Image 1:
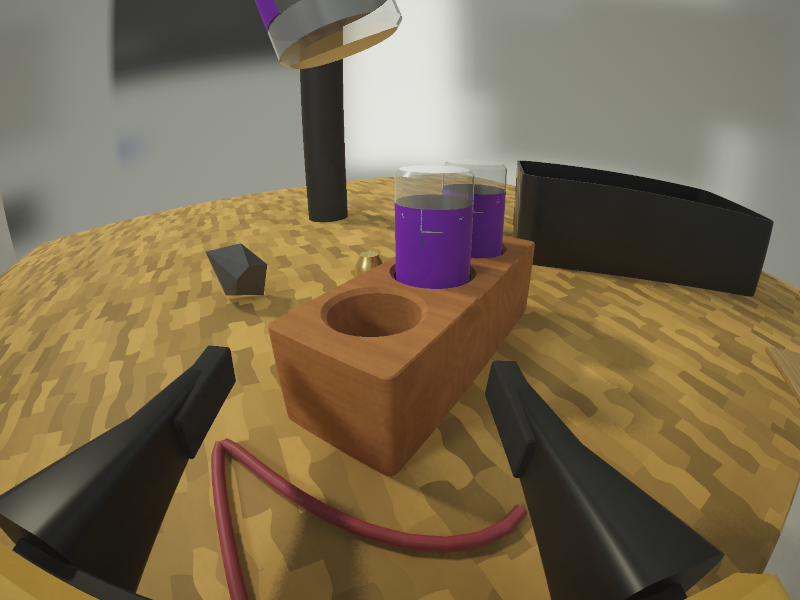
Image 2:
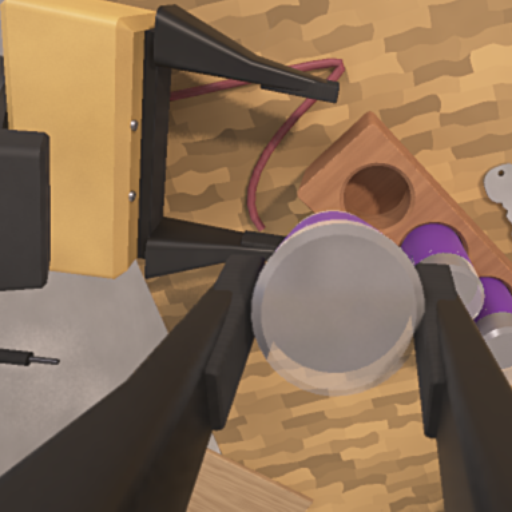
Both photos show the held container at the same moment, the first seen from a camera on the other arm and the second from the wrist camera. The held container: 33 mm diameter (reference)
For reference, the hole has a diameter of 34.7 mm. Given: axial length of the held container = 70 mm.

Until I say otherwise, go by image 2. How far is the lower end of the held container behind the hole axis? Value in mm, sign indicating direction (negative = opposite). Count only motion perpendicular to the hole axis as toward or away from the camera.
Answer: -8.6
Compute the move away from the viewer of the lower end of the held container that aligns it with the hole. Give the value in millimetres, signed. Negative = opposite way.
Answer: +8.6
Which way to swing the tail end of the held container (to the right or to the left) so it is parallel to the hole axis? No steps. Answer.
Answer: Left
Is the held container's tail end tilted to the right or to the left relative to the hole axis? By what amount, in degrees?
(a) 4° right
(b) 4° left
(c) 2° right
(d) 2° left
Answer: a
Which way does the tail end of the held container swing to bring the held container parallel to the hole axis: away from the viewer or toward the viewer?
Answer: Away
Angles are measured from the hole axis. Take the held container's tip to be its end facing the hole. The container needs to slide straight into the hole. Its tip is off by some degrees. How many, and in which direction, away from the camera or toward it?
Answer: 18 degrees, away from the camera.
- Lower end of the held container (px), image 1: (343, 46)
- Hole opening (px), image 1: (374, 308)
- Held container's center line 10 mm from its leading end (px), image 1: (330, 14)
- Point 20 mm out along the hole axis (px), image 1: (371, 256)
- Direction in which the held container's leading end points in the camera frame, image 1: [0.34, 0.84, 0.41]
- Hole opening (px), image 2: (377, 199)
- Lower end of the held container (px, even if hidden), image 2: (332, 259)
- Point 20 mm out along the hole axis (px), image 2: (379, 213)
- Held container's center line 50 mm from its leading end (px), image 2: (336, 290)
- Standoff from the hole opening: 84.9 mm
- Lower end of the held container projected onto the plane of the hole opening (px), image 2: (340, 184)
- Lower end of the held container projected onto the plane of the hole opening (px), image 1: (358, 338)
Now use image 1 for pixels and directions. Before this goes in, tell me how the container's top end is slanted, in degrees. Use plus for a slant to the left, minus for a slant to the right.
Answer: +18°
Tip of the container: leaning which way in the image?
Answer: Right
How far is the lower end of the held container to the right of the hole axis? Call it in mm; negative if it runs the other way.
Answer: -5.8
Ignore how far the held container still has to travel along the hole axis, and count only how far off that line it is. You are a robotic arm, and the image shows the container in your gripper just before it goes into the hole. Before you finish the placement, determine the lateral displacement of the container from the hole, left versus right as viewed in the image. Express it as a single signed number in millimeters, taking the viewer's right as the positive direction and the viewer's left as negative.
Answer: -5.8 mm
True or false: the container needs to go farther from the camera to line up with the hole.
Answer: True
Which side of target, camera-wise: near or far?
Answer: Near.
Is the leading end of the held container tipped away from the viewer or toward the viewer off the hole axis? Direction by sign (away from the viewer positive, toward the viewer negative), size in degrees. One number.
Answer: -2
